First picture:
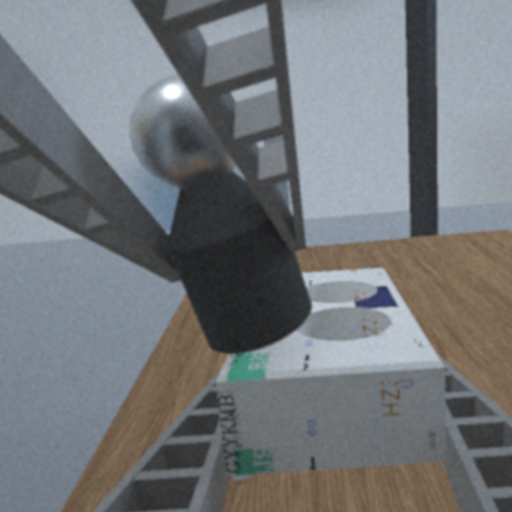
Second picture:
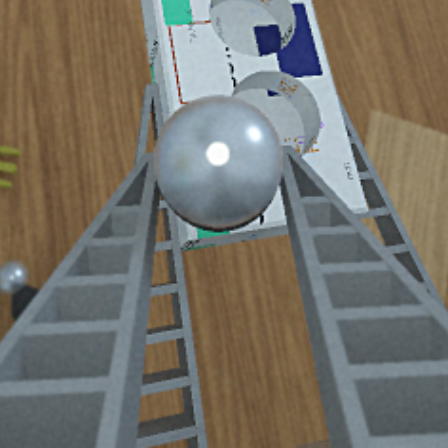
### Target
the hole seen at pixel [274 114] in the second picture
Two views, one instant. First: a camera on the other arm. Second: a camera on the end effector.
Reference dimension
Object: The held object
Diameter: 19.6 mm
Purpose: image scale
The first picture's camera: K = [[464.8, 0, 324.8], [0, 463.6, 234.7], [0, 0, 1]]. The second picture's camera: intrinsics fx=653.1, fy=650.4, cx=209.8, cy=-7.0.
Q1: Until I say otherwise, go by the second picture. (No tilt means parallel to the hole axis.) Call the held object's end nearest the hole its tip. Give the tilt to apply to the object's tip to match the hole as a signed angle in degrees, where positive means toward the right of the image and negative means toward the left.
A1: -11.4°
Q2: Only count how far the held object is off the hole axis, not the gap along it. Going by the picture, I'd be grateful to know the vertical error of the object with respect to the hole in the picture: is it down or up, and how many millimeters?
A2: Down, 14.0 mm
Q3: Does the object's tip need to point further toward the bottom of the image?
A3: Yes
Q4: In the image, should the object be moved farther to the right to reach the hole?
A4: Yes
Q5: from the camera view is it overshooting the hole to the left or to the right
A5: to the left
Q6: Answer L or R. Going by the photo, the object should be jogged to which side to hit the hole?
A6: R
